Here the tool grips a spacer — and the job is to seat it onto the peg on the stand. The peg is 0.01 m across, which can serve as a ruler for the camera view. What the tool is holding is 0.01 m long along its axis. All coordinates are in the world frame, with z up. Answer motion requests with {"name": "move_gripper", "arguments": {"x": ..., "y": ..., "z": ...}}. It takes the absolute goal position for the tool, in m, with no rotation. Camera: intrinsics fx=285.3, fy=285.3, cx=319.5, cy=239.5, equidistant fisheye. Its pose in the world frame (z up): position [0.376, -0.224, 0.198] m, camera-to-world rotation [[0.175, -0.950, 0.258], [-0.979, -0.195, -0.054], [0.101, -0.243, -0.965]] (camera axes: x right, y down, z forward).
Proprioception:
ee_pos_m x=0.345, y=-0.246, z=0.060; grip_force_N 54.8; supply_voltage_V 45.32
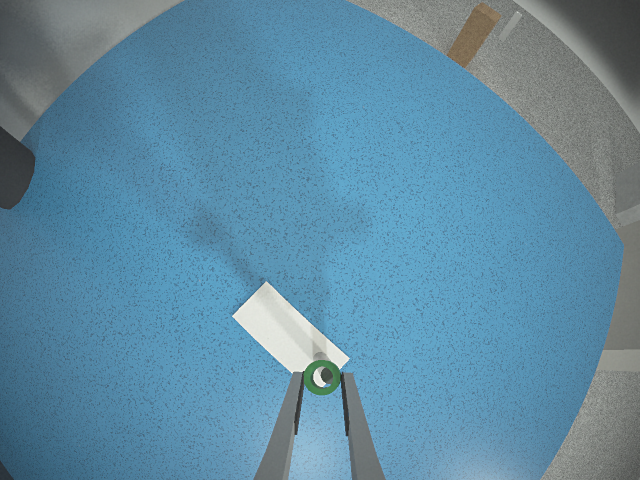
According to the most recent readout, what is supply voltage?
45.32 V
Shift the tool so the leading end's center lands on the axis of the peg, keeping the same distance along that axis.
{"name": "move_gripper", "arguments": {"x": 0.346, "y": -0.250, "z": 0.060}}
